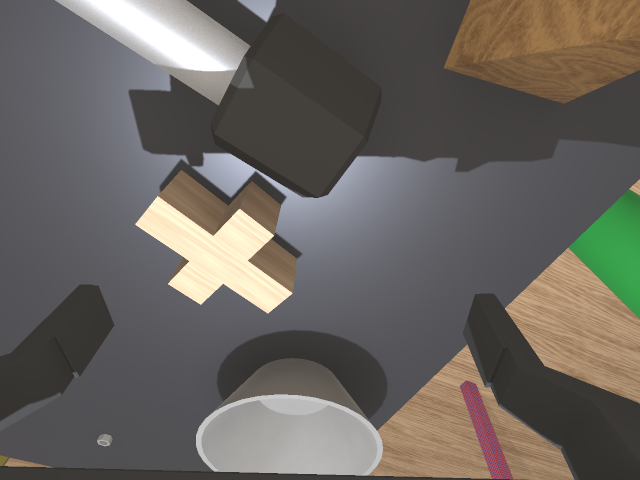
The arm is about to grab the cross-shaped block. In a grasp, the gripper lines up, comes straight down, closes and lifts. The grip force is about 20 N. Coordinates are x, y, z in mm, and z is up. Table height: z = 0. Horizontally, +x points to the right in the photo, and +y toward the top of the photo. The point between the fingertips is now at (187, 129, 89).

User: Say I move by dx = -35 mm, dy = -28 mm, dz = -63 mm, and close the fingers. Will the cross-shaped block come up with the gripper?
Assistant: Yes
